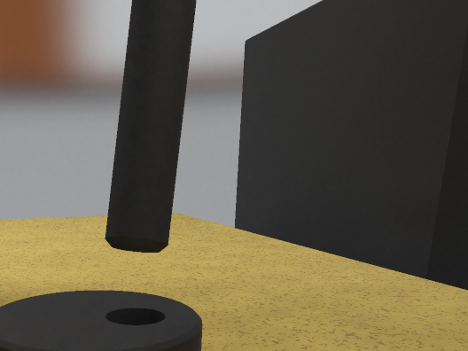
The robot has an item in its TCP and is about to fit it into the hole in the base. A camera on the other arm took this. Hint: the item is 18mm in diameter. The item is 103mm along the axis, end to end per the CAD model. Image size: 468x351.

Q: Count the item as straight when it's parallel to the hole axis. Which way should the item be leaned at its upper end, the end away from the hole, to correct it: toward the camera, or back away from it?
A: Toward the camera

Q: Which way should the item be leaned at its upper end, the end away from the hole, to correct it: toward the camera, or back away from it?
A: Toward the camera

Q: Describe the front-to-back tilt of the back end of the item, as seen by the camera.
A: Leaning away from the camera

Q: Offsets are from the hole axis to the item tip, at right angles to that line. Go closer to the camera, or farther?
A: Farther.

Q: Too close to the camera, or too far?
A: Too close.

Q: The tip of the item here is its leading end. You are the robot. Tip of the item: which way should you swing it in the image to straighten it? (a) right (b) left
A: a

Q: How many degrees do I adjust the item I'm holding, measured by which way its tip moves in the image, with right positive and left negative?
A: 6.4°
